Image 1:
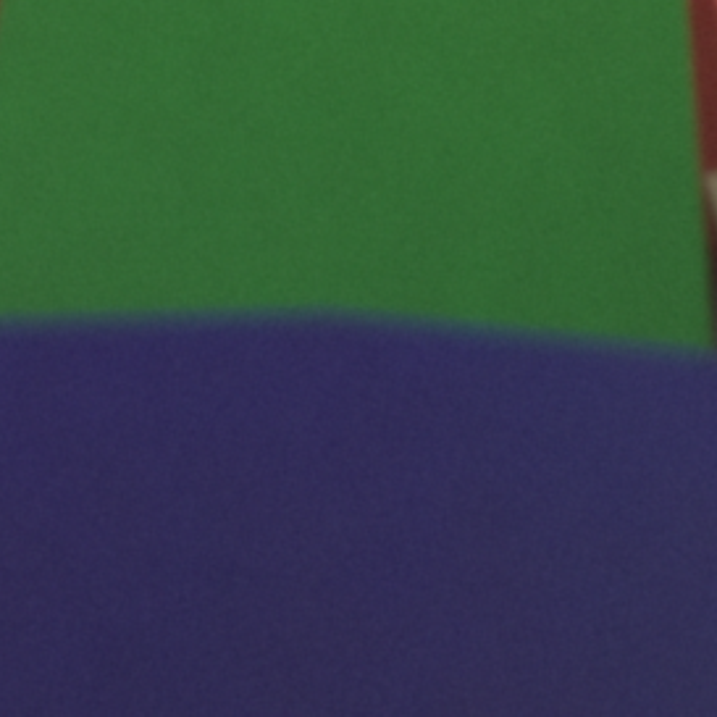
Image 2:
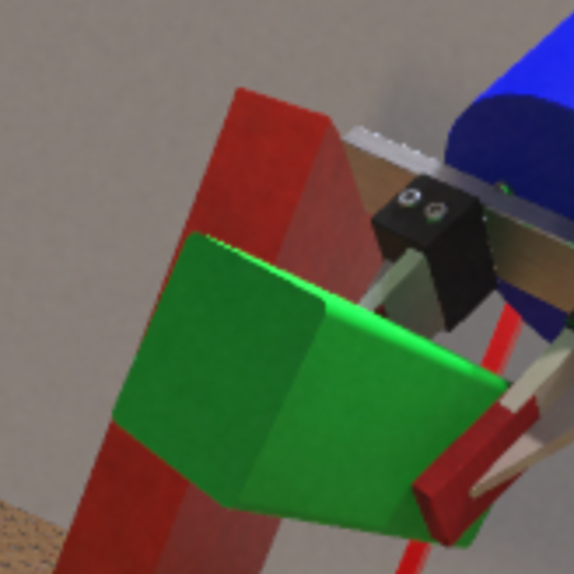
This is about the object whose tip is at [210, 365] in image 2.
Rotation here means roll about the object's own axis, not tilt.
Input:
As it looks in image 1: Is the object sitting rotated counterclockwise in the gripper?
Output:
no

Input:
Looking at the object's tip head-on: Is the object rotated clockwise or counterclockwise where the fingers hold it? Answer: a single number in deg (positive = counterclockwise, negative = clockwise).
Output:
2
